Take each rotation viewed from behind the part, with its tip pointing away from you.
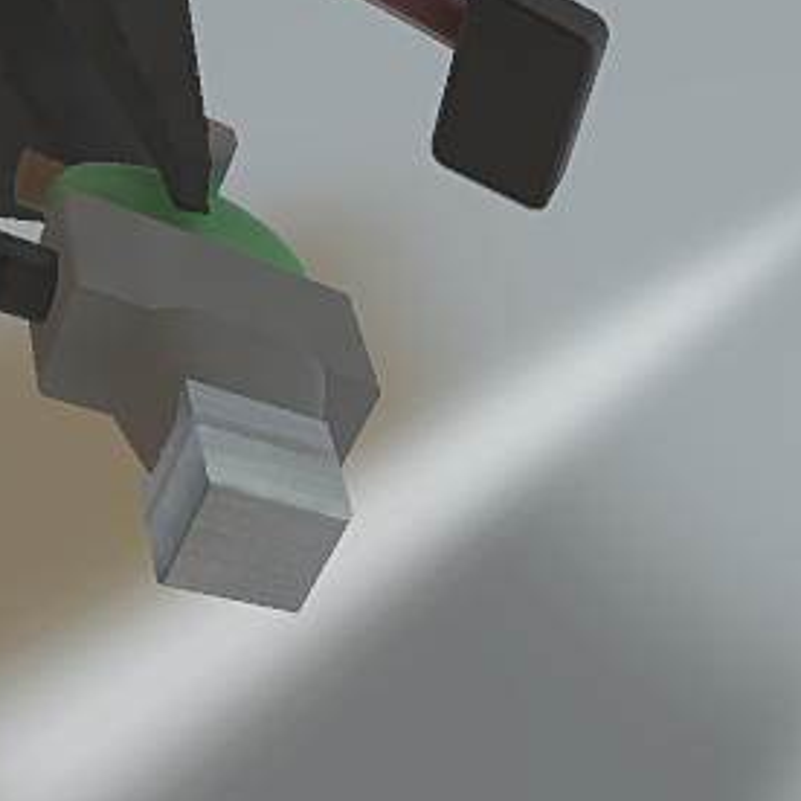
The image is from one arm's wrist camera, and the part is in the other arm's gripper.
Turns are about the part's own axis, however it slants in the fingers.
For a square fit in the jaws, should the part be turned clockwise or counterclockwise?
clockwise
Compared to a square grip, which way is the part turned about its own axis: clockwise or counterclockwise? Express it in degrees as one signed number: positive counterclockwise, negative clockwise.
13.9
